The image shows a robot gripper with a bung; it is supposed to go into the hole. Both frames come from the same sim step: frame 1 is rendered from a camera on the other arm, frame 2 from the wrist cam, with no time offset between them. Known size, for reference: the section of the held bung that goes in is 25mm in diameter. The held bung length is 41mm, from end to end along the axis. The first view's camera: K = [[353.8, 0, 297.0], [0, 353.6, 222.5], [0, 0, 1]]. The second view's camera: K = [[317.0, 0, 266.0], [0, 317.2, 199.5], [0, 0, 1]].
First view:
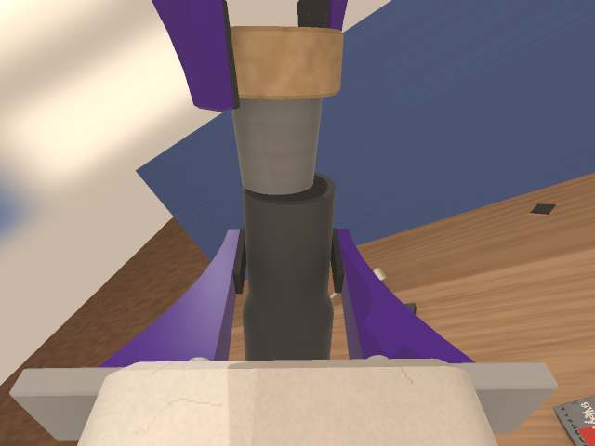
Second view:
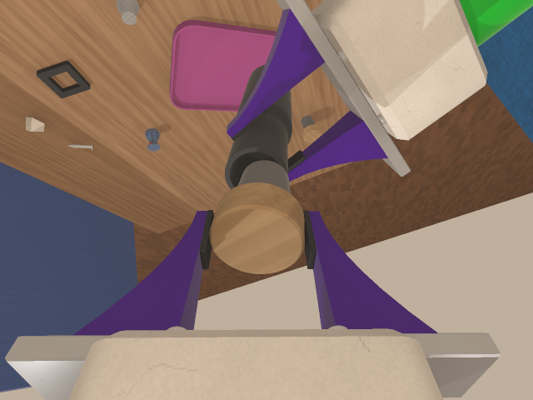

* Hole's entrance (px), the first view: (289, 184)
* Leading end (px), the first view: (277, 181)
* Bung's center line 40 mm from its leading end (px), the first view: (275, 35)
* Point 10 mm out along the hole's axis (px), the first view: (289, 154)
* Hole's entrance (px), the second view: (256, 176)
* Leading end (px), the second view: (265, 180)
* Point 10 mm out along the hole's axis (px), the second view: (254, 188)
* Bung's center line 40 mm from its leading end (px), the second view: (256, 241)
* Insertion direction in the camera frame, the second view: [0.05, -0.58, 0.81]
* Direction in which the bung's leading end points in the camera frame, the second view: [0.08, -0.61, 0.79]
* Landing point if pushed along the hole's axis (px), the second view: (265, 178)
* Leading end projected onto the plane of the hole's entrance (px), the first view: (277, 187)

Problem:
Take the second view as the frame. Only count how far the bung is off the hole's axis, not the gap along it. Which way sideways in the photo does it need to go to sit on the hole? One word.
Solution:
left

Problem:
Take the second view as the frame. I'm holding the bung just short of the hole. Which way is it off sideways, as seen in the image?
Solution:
Right.

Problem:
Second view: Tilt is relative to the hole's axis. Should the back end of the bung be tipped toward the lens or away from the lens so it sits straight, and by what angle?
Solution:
Toward the lens, 2°

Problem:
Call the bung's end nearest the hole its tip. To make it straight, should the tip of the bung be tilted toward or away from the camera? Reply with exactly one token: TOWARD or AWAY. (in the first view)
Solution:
AWAY

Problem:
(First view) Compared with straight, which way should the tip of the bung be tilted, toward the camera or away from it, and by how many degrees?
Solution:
Away from the camera, 2°

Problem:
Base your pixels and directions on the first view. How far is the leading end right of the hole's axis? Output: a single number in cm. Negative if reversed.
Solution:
-0.36

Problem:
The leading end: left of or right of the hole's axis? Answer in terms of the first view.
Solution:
Left
